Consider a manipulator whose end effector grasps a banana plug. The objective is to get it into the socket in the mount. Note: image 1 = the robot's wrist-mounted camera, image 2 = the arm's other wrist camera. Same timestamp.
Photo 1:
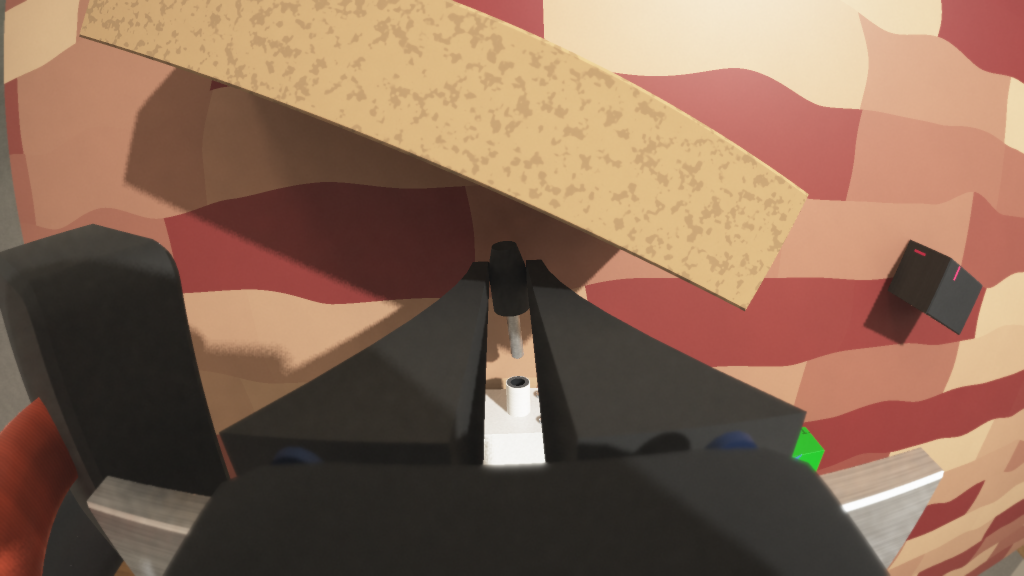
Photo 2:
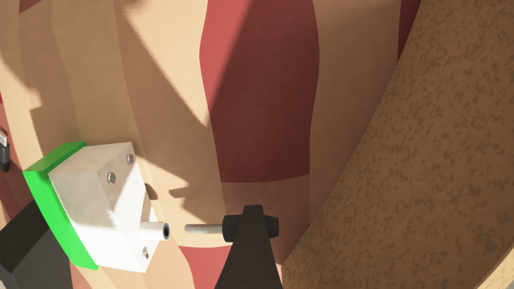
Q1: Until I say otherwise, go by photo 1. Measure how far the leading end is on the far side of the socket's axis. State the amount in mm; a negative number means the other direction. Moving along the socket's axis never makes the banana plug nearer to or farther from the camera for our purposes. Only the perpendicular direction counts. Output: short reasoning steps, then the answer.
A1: Photo 1: leading end at (517, 356), socket at (517, 382)
Photo 2: leading end at (186, 228), socket at (166, 231)
Let g be the gap along the axis, d the offset away from photo 1's camera, and s the offset to the right in photo 1
s ≈ 0.2 mm
In photo 1 it looks 8.3 mm out along the axis: 0.85 g + 0.53 d = 8.3
In photo 2 it looks -1.3 mm across the axis (down is positive): -0.67 d + 0.74 s = -1.3
Solving: g = 8.4 mm, d = 2.2 mm
Answer: 2.2
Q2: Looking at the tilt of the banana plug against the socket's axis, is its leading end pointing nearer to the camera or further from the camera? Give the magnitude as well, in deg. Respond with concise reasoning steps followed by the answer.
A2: If it were straight, the banana plug would be seen about 61° from end-on
It's seen about 55° from end-on
Its tail end leans 61 - 55 = 6° nearer to the camera, so its leading end points further from the camera
Answer: 6 deg further
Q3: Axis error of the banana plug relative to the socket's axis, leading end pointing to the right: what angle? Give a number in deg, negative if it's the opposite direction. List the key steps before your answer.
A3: Leading end at (517, 356)
30 mm back along its center line: (507, 271)
If it were straight, that would be at (515, 266)
The difference has a component of 8.2 px to the left
At about 3.42 px/mm, that's 8.2 / 3.42 = 2.4 mm
Its tail end leans asin(2.4 / 30) = 5° that way, so its leading end points to the right
Answer: 5
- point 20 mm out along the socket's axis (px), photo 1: (516, 326)
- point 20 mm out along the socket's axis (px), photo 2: (211, 231)
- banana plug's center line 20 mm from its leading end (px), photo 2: (231, 228)
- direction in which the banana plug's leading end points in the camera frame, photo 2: [-0.98, 0.11, 0.17]
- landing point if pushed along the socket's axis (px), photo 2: (168, 228)
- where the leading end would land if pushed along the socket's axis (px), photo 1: (518, 378)
